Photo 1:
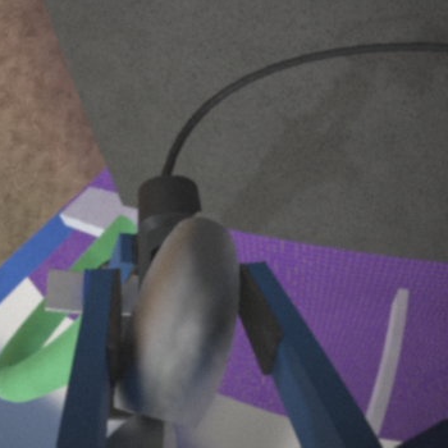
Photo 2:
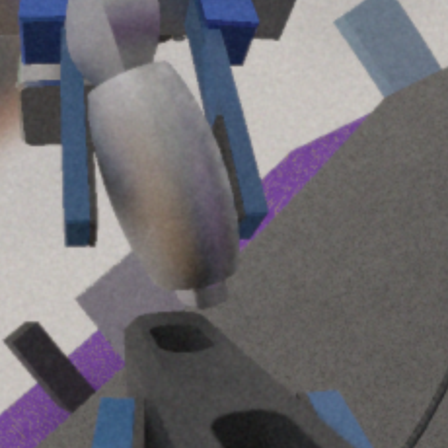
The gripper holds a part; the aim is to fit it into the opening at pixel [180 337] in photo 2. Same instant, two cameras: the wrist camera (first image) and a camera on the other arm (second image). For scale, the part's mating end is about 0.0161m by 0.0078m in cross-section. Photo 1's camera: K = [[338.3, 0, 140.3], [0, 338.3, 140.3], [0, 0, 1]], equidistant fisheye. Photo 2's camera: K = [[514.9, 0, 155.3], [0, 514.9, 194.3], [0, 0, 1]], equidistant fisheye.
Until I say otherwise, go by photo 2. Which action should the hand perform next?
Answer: Swing the part's tail end 17° to the right and 6° further from the camera, pivoting on its tip. Turn it 11° clockwise, as seen from its tail end. Move the part 4.9 mm to the left and 22.0 mm nearer to the camera. Then push it straight in.
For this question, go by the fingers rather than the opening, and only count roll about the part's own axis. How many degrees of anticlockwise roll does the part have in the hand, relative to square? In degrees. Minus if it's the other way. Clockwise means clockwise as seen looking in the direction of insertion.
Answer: 11
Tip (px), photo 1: [208, 228]
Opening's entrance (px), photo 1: [165, 258]
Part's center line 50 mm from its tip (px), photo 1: [156, 418]
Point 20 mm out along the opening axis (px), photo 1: [169, 318]
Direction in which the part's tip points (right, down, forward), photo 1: [0.30, -0.65, 0.70]
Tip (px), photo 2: [203, 298]
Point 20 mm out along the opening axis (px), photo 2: [177, 227]
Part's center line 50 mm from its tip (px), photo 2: [127, 81]
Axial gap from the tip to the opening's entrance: 2.1 mm
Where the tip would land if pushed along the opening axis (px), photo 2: [204, 307]
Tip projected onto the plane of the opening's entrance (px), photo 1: [207, 222]
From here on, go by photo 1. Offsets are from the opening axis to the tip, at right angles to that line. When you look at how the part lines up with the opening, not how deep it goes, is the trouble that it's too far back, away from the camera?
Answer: No
